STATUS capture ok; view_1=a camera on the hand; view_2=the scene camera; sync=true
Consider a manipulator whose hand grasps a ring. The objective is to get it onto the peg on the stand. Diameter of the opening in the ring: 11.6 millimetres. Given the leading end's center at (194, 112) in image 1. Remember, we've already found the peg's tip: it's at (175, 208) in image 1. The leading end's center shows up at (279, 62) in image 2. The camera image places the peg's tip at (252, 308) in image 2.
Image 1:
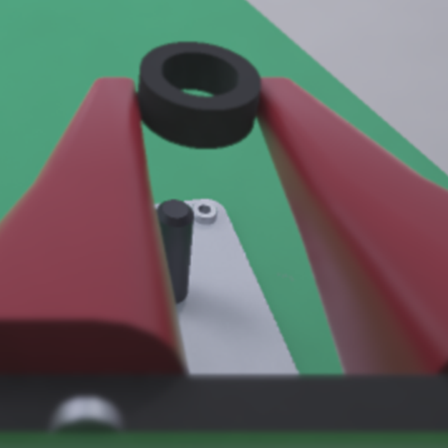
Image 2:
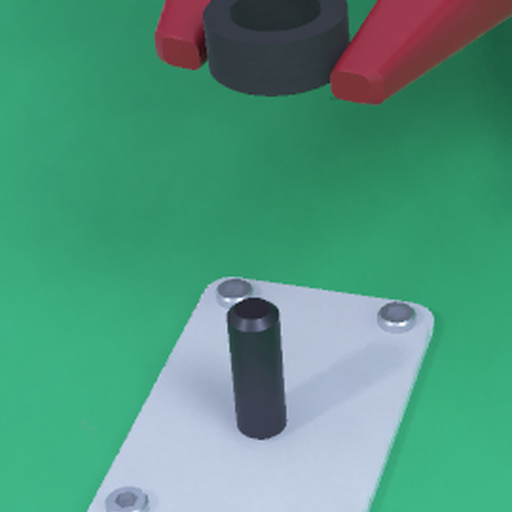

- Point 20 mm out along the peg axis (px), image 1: (181, 119)
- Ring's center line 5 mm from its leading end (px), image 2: (276, 26)
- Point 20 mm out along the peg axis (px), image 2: (242, 183)
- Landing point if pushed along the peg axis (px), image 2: (291, 256)
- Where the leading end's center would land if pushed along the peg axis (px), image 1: (183, 260)

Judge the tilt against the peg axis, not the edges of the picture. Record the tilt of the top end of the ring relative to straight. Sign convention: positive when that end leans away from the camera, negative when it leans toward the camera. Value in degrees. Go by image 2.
2.7°

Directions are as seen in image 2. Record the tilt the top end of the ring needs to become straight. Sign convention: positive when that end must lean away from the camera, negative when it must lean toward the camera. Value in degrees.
-2.7°

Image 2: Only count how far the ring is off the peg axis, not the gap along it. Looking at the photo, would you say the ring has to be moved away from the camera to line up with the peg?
No

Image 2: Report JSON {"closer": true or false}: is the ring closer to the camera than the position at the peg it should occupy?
{"closer": false}

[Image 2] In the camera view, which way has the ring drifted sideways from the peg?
To the right

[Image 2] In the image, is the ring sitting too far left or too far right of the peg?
Right
